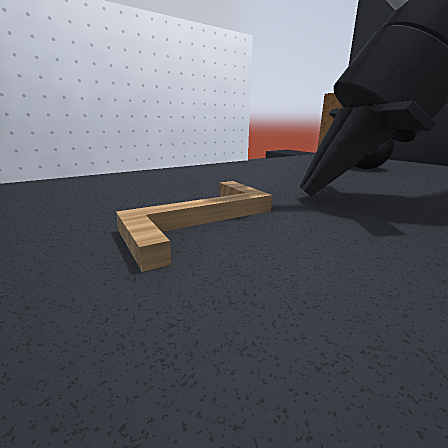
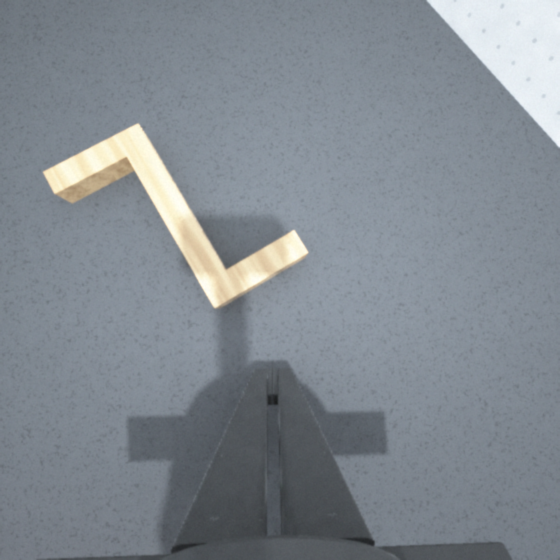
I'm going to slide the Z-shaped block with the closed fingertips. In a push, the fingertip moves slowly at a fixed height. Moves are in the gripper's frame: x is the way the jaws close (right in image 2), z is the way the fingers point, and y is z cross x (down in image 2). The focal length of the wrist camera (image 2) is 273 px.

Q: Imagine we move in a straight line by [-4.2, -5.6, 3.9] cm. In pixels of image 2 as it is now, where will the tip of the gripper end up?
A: [196, 246]

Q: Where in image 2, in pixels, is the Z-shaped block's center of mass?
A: [178, 216]

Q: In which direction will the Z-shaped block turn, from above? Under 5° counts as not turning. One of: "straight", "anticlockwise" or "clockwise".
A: straight
